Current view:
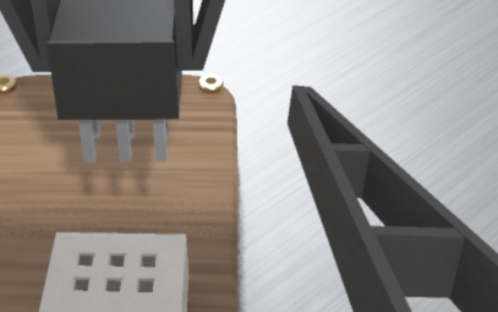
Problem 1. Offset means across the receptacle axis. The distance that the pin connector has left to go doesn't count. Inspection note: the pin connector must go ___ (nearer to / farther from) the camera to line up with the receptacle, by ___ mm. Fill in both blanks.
Farther from, 0.8 mm
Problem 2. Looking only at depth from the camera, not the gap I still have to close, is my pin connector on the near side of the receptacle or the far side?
It's on the near side.
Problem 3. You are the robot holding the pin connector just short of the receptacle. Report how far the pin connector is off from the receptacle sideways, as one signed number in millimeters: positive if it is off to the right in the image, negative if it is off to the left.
+3.9 mm
